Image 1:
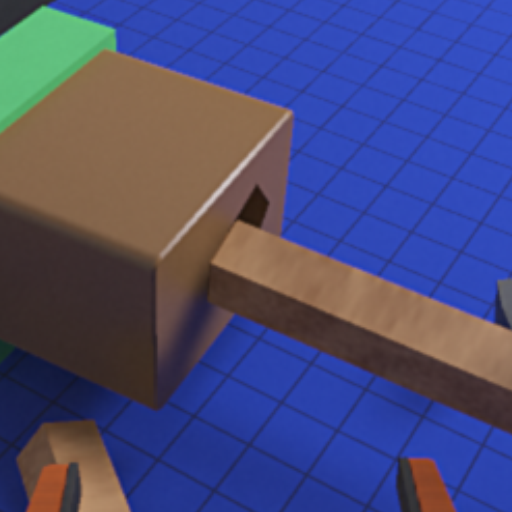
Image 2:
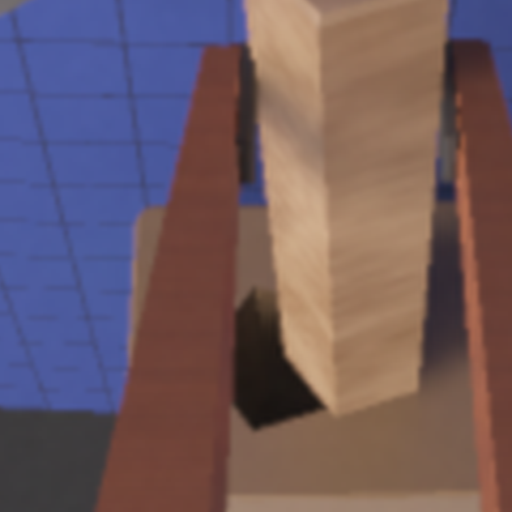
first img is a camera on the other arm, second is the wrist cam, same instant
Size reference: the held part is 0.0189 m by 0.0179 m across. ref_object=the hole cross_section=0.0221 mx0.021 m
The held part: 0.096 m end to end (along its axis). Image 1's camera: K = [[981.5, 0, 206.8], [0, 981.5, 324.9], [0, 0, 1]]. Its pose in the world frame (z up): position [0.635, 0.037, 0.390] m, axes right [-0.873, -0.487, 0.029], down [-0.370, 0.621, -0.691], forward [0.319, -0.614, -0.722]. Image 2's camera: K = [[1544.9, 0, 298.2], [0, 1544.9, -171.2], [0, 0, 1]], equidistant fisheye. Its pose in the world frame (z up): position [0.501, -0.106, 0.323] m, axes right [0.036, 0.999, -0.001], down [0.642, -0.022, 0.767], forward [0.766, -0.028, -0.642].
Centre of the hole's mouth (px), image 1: (246, 230)
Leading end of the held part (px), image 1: (224, 260)
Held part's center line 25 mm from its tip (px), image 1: (329, 304)
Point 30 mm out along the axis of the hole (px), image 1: (370, 278)
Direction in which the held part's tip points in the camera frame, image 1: [-0.87, -0.39, 0.30]
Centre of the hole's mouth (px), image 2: (279, 357)
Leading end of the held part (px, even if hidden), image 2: (357, 354)
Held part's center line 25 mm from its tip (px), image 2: (356, 280)
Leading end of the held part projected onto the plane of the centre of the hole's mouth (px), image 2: (357, 355)
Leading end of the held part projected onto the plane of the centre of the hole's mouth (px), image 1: (223, 259)
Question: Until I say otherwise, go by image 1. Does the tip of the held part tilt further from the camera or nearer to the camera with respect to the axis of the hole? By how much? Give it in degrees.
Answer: 1° nearer
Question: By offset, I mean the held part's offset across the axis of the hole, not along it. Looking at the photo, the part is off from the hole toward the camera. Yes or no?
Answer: Yes
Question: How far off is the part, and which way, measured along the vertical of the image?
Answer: 8 mm toward the bottom
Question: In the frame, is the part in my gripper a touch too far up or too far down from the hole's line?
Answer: down
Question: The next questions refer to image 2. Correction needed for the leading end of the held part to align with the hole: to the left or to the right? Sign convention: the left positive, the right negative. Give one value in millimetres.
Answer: 11
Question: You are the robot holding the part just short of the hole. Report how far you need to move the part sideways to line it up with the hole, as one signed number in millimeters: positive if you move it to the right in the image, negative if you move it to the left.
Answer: -11 mm
